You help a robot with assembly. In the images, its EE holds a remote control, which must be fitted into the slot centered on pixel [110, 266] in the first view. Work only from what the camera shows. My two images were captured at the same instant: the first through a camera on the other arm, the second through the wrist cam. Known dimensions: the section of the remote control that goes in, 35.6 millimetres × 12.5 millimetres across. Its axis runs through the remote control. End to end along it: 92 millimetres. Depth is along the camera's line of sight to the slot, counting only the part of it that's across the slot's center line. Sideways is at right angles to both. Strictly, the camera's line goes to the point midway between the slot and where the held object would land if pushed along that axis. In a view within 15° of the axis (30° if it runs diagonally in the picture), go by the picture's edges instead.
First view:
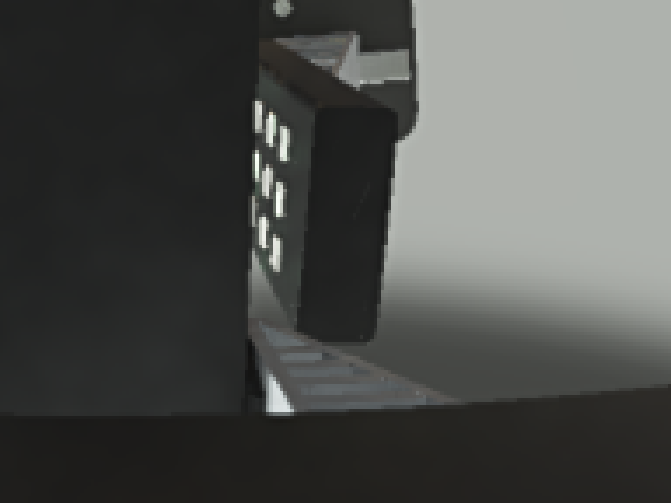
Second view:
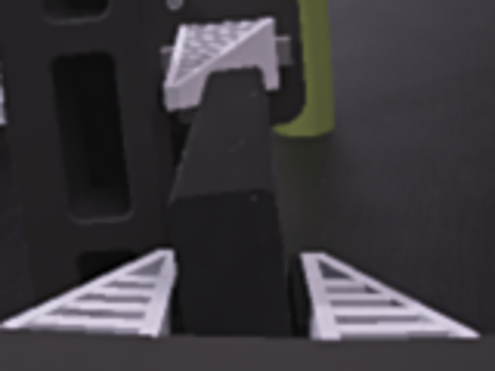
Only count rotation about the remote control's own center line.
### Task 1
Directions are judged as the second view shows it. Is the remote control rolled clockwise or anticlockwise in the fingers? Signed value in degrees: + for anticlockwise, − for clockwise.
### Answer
8.0

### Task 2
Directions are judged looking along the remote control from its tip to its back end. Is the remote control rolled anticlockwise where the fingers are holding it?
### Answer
no

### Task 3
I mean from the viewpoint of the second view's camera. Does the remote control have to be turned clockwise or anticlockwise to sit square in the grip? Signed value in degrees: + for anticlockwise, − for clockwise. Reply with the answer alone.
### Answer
-8.0

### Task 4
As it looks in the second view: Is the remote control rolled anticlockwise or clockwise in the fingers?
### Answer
anticlockwise
